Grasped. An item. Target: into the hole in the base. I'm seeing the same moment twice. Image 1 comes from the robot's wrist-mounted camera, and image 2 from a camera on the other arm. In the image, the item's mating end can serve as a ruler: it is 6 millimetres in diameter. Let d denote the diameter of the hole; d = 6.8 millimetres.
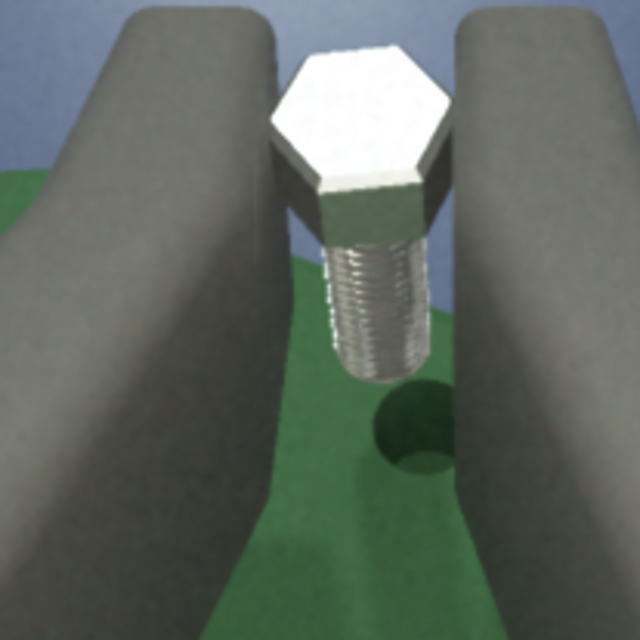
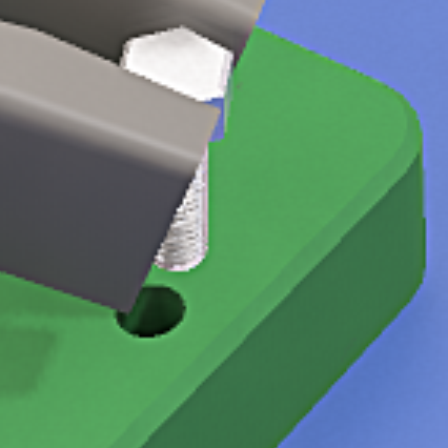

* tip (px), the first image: [383, 346]
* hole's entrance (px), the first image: [424, 426]
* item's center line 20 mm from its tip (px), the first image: [364, 152]
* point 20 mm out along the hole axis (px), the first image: [416, 285]
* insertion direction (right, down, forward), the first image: [0.00, 0.50, 0.87]
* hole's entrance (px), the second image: [150, 310]
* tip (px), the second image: [176, 249]
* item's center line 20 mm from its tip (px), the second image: [174, 93]
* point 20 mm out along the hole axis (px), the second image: [122, 161]
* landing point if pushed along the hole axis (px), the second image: [183, 296]
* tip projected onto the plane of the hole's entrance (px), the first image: [387, 389]
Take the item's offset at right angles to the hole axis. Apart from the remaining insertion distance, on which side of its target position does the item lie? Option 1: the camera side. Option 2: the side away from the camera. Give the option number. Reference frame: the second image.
2
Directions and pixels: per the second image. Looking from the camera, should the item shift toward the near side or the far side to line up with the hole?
Near side
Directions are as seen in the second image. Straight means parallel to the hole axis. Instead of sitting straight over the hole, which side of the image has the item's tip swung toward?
Left
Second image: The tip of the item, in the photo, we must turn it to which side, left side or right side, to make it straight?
right
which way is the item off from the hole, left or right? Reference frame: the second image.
right
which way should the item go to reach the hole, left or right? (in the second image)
left
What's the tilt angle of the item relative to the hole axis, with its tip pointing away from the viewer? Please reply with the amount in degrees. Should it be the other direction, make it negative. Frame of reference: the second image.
2
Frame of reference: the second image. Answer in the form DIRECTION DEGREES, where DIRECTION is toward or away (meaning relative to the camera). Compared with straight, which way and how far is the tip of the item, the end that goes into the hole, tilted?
away 2
